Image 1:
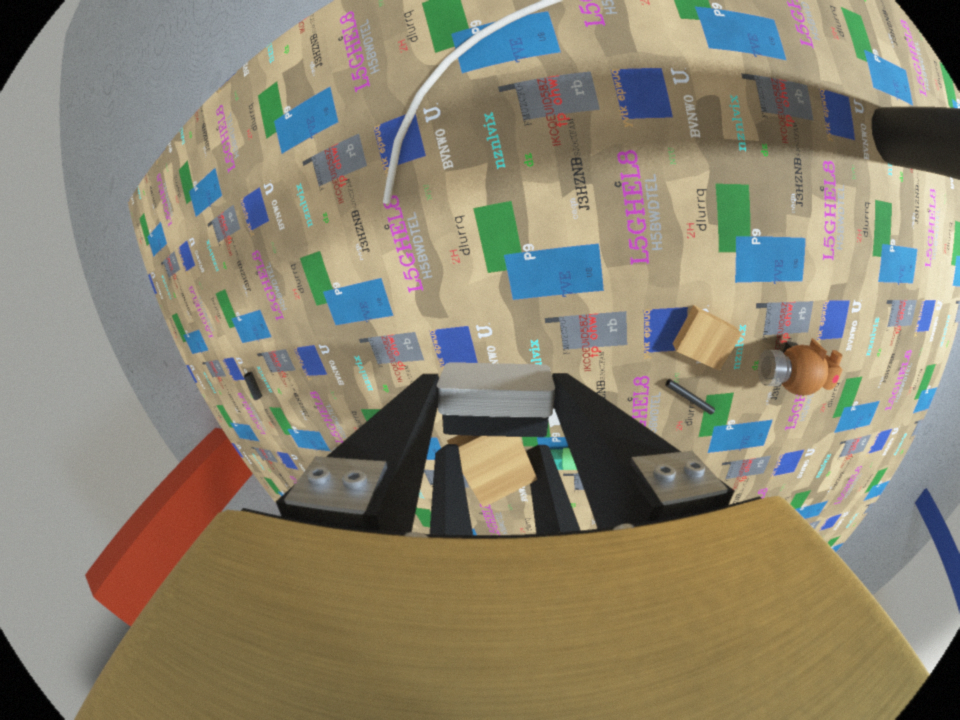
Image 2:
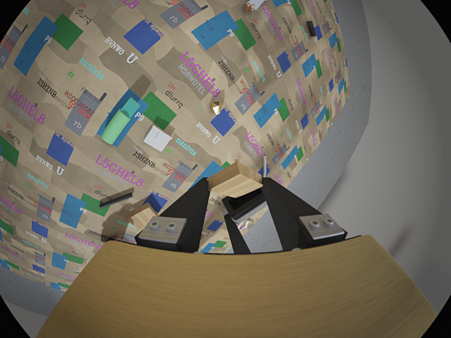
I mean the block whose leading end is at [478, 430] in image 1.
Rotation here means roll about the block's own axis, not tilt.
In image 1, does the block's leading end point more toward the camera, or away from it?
Toward

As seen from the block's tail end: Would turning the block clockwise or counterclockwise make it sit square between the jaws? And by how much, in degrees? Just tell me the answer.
14° clockwise

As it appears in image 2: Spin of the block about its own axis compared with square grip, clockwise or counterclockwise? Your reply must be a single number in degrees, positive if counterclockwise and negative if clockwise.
14

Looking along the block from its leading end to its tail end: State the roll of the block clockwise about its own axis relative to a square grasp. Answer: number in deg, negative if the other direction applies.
14
